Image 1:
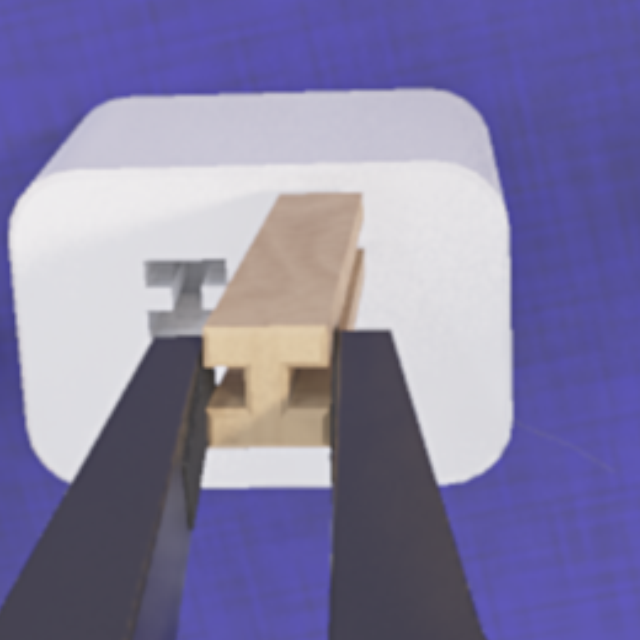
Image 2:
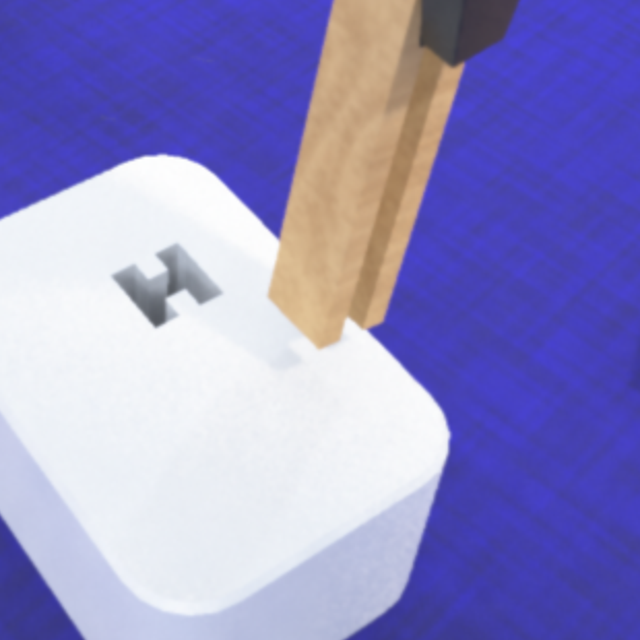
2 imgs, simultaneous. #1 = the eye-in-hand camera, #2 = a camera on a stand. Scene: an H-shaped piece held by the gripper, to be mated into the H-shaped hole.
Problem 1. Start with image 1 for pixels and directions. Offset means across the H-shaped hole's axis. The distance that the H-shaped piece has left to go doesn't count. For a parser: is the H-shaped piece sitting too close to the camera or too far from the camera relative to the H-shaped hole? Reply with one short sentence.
It is too close to the camera.

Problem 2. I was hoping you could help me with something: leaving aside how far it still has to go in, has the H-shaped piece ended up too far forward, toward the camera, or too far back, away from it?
forward
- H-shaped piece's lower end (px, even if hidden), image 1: [323, 232]

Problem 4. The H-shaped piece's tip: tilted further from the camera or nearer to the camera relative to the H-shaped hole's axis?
Further

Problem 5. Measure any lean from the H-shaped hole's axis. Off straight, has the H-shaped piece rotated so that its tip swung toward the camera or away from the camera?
Away from the camera
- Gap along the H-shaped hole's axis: 7.2 mm
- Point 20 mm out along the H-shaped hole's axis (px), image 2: [167, 202]
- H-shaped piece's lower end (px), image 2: [323, 312]
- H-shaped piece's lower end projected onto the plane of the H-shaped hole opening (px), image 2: [319, 340]
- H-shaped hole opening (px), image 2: [166, 284]
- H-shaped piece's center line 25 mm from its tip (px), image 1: [306, 278]
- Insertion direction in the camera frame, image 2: [-0.03, 0.65, 0.76]

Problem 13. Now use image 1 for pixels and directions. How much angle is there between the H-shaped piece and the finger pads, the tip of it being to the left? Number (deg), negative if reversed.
-3
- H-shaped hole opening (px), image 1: [187, 298]
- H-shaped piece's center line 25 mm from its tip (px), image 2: [356, 193]
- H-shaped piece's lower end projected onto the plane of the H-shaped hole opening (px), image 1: [325, 215]
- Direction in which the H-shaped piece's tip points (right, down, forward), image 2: [-0.13, 0.72, 0.68]

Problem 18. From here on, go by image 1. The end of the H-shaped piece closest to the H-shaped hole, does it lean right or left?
It leans right.

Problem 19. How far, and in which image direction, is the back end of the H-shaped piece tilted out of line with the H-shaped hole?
4° to the left
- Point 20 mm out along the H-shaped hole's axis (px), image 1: [166, 356]

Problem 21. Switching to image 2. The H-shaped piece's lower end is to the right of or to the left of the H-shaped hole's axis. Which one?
Right

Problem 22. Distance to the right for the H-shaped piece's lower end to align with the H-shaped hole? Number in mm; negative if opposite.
-26.4
